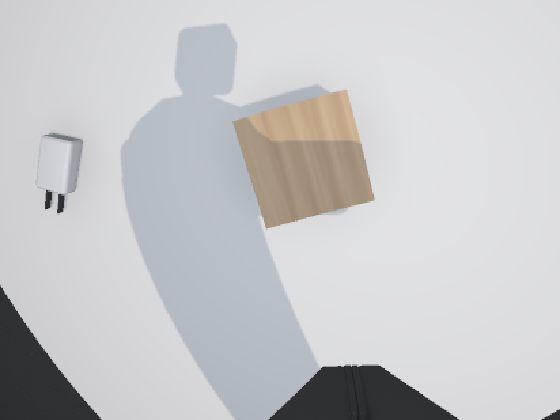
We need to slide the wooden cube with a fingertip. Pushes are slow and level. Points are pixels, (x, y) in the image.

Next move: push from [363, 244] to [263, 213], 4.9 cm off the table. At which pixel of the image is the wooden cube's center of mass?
[305, 154]

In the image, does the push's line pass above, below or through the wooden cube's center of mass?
Below it

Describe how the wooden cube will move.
It slides, and turns clockwise by about 15° (seen from above).
